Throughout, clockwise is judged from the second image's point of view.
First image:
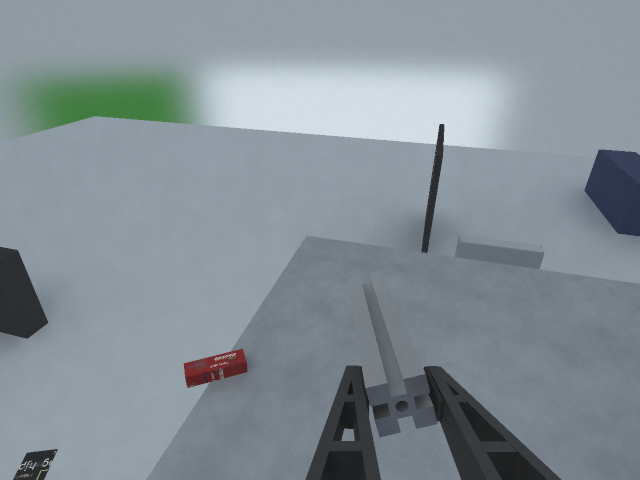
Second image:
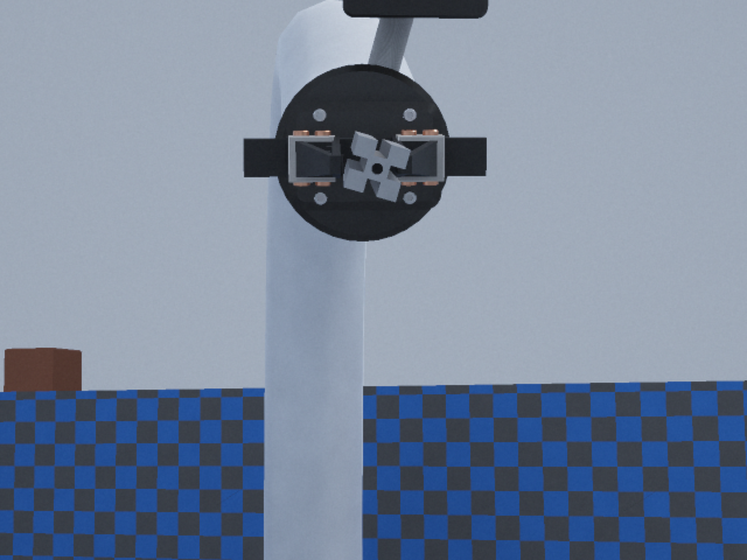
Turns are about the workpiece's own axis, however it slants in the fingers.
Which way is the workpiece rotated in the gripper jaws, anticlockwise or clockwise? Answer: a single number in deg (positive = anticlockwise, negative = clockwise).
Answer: -16
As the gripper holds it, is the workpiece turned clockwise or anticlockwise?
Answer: clockwise
